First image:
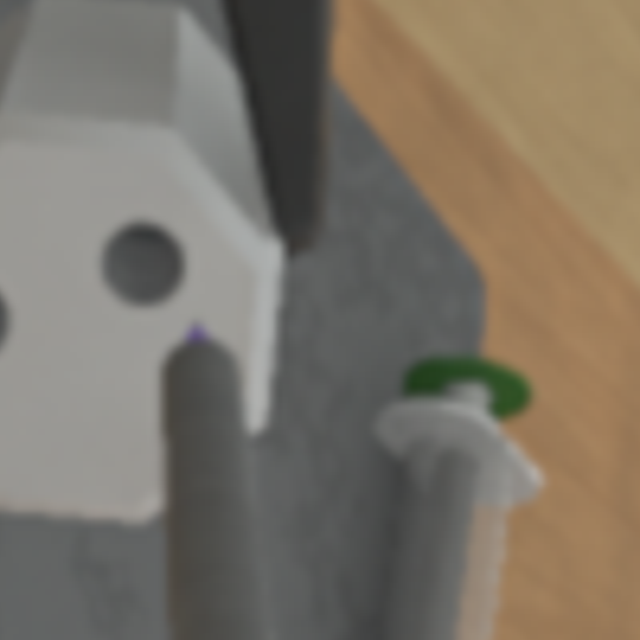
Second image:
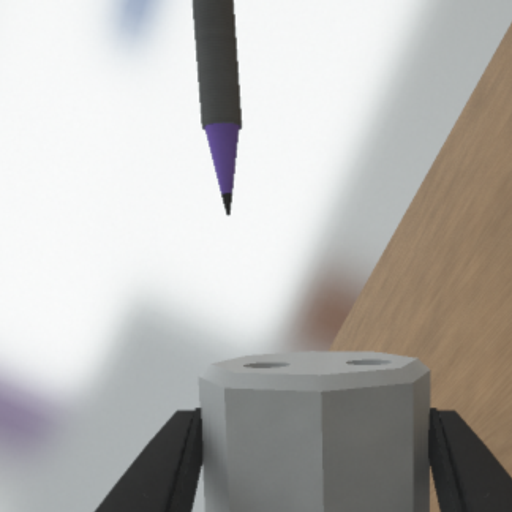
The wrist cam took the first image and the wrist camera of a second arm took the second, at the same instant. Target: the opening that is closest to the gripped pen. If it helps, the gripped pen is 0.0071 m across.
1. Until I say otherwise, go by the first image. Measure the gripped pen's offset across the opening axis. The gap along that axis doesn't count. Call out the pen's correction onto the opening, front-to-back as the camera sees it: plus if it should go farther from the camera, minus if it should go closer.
+2.2 mm
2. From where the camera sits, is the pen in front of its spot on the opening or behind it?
in front
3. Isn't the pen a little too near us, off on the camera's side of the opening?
Yes
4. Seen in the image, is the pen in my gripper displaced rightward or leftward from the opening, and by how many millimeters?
Rightward, 5.5 mm
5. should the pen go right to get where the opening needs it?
no
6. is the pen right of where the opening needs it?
yes
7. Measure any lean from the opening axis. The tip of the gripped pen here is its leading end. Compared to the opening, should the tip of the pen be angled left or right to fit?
Right.
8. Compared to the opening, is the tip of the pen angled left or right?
Left.
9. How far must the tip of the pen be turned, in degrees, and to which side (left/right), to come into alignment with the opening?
2 degrees, right
